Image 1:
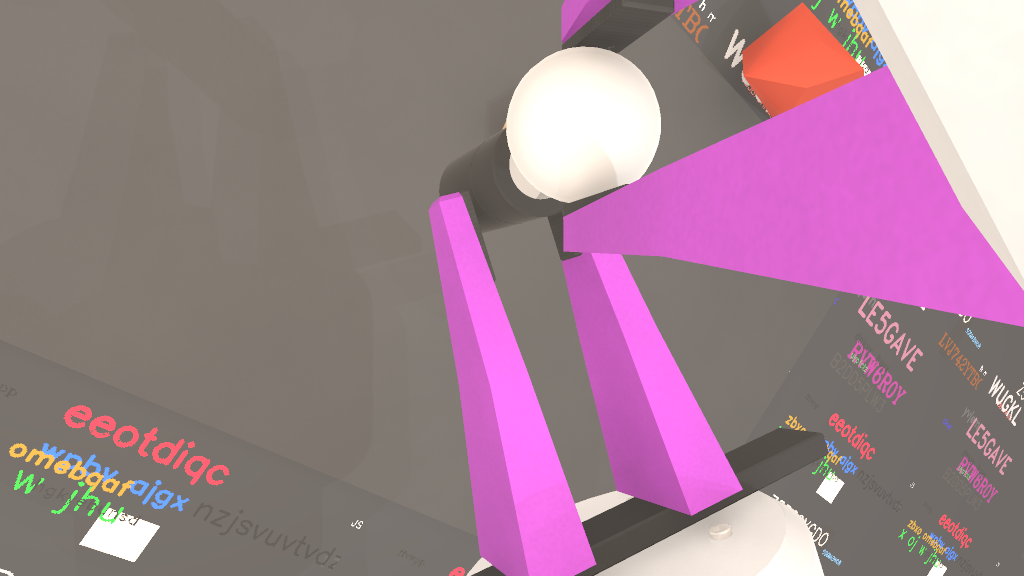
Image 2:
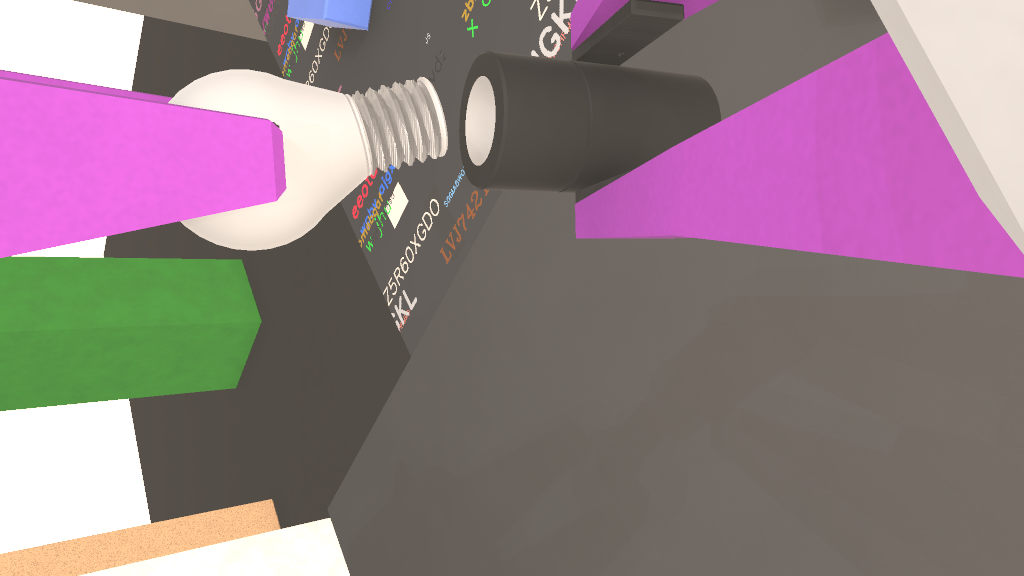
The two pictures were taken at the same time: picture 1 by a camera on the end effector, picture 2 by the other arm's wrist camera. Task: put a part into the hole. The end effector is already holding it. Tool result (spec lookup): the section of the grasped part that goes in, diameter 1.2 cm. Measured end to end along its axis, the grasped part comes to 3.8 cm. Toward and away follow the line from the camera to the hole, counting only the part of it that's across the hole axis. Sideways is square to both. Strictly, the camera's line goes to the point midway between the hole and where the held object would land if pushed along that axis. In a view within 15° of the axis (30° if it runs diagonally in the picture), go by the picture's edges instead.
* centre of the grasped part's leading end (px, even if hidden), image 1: (555, 161)
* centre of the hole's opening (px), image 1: (539, 166)
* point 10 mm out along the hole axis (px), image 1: (561, 157)
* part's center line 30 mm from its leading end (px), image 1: (587, 121)
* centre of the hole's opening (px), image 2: (479, 121)
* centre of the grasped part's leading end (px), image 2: (434, 116)
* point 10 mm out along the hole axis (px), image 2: (414, 116)
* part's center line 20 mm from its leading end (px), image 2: (297, 150)
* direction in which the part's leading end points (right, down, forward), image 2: [0.91, -0.30, 0.29]
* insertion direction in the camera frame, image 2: [0.92, -0.02, 0.38]
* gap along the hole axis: 7.1 mm
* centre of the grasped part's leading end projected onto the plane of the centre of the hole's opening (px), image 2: (480, 120)
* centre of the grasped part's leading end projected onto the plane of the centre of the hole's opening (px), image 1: (540, 168)

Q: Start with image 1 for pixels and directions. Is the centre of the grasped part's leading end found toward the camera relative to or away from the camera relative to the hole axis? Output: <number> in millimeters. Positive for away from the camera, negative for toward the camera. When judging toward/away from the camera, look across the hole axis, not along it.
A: 0.0

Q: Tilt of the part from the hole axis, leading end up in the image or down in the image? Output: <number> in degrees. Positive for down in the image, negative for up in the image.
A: 7

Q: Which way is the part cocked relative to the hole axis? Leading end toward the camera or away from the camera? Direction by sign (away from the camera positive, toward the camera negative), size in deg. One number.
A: 15

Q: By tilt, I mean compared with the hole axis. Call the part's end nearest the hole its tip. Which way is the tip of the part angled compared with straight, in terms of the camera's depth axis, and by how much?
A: Away from the camera, 15°

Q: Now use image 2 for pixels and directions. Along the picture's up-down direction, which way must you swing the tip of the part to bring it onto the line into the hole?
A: Downward

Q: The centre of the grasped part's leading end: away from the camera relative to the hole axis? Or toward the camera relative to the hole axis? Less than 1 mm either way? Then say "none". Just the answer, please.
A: none
